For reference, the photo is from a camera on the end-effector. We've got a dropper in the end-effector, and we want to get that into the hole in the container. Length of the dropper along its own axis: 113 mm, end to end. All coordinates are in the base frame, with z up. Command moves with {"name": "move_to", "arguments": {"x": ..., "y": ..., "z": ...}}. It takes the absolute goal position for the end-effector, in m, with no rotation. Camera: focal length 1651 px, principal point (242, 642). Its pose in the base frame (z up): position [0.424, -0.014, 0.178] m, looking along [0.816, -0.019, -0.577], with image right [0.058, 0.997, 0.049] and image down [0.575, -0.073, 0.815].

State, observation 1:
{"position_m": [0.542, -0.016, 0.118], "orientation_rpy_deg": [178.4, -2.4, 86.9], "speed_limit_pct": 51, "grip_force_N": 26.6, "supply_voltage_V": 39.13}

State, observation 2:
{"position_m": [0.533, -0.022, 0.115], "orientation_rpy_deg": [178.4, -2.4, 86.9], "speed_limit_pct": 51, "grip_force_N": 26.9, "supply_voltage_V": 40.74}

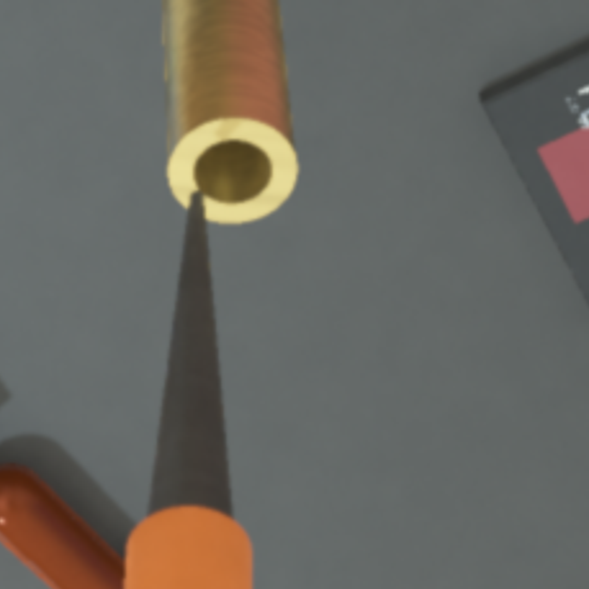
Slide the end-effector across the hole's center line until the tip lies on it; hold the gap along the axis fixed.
{"name": "move_to", "arguments": {"x": 0.535, "y": -0.018, "z": 0.115}}
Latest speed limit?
51%
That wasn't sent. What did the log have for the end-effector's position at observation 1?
[0.542, -0.016, 0.118]
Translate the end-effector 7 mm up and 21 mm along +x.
{"name": "move_to", "arguments": {"x": 0.554, "y": -0.022, "z": 0.122}}
